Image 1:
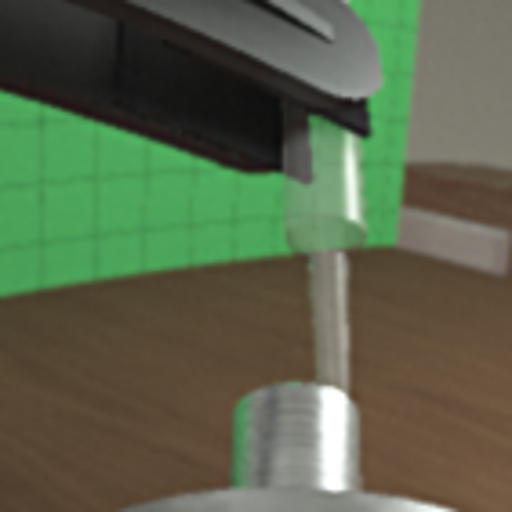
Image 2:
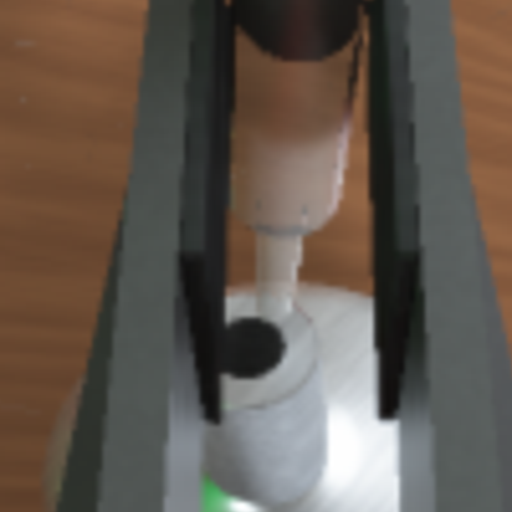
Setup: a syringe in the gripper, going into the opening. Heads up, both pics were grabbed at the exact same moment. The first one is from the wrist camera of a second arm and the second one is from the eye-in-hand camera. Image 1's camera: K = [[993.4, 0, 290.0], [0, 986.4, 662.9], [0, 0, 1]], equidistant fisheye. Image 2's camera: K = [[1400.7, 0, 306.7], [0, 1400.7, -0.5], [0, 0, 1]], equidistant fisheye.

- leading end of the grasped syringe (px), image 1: (333, 401)
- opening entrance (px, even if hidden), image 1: (296, 416)
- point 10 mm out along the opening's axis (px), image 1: (297, 344)
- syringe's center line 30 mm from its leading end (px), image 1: (323, 181)
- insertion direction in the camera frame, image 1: [-0.02, 0.94, -0.33]
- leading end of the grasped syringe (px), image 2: (272, 306)
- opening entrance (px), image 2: (247, 347)
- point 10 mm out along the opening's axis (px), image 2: (237, 285)
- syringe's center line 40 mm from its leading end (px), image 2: (295, 51)
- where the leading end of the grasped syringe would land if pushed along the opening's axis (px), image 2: (274, 319)
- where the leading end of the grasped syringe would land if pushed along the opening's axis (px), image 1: (333, 417)
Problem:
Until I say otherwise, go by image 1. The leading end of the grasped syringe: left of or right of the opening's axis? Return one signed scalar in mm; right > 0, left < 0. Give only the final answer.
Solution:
4
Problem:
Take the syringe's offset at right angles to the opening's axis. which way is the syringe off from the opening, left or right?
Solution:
right
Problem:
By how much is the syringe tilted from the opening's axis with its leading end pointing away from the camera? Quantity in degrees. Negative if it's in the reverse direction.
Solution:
11
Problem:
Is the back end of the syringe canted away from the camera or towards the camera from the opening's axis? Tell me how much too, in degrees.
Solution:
towards, 11 degrees
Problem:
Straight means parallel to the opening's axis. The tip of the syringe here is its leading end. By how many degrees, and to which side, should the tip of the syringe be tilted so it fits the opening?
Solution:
2° to the left
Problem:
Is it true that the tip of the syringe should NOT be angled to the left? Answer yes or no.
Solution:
no
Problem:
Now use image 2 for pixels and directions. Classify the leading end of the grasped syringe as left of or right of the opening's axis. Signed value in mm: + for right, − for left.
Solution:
3
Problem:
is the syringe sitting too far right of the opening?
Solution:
yes
